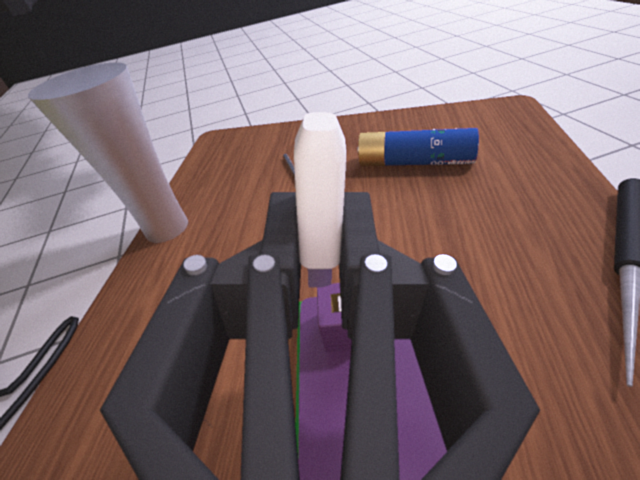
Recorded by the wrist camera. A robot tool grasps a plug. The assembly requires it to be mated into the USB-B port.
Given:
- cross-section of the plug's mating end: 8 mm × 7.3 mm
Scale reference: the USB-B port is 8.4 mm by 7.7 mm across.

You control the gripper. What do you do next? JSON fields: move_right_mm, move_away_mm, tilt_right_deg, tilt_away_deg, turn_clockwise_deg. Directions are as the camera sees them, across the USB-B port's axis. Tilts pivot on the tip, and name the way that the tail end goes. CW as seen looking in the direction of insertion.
{"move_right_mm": 5.6, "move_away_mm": 2.3, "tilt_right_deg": -8, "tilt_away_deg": 2, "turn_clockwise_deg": -2}
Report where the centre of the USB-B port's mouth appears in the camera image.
(341, 302)
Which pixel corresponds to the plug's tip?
(319, 278)
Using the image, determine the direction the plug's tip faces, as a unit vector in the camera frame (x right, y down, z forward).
[0.00, 0.72, 0.69]
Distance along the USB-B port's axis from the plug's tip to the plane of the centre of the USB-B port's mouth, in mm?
17.7 mm
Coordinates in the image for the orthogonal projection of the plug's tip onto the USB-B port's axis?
(335, 269)
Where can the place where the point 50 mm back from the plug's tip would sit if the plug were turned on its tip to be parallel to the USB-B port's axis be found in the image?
(287, 135)
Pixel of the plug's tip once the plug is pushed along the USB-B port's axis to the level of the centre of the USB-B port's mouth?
(327, 310)
